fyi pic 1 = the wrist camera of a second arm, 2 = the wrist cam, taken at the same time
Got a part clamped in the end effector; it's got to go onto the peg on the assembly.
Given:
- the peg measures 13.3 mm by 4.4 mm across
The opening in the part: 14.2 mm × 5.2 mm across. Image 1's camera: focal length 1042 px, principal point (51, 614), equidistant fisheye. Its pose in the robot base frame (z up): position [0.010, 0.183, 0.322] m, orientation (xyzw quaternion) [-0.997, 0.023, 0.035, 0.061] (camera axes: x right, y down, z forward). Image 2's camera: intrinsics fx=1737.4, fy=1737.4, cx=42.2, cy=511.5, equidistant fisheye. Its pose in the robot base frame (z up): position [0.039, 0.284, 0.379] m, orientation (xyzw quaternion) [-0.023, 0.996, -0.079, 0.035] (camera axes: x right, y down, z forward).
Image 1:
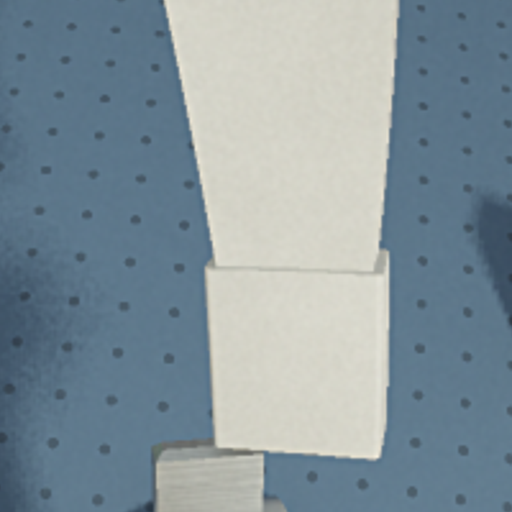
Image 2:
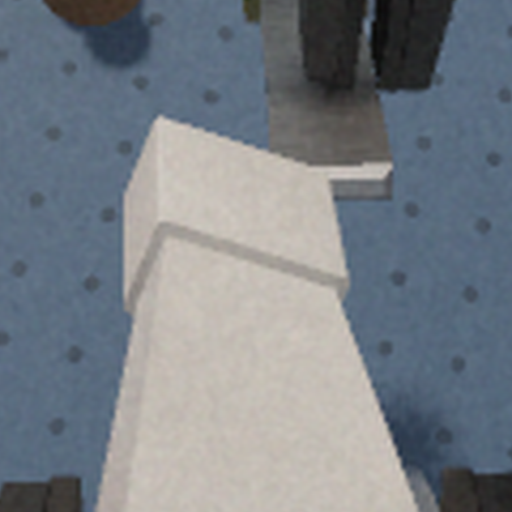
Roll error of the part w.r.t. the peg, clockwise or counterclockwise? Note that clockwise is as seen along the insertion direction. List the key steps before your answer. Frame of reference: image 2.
Across its leading end, its midline runs from (139, 158) to (311, 213)
Matched to the peg, that would run from (134, 190) to (318, 181)
So it's rolled about 23° clockwise
Answer: clockwise

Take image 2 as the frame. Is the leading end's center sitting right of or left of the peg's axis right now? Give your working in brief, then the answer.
Leading end at (226, 185), peg at (333, 188)
Gap along the axis ≈ 0.6 mm
Pushed straight on, it lands at (226, 183)
Its miss has a component of 106.9 px left
Scale that way ≈ 9.14 px/mm
Offset = 106.9 / 9.14 = 11.7 mm
Answer: left

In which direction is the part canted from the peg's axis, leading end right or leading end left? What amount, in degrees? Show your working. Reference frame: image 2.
Leading end at (226, 185)
50 mm back along its center line: (250, 468)
If it were straight, that would be at (229, 458)
The difference has a component of 20.4 px right
At about 11.73 px/mm, that's 20.4 / 11.73 = 1.7 mm
Its back end leans asin(1.7 / 50) = 2° that way, so its leading end points left
Answer: 2° left
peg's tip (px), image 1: (207, 442)
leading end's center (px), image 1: (302, 434)
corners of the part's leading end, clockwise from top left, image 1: (231, 411), (386, 422), (379, 461), (212, 448)
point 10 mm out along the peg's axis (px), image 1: (206, 366)
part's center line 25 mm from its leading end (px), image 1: (298, 236)
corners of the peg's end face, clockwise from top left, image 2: (282, 180), (384, 178), (384, 196), (283, 198)
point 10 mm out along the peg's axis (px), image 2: (339, 232)
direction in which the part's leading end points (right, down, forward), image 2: [0.04, -0.64, 0.77]
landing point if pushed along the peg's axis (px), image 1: (301, 438)
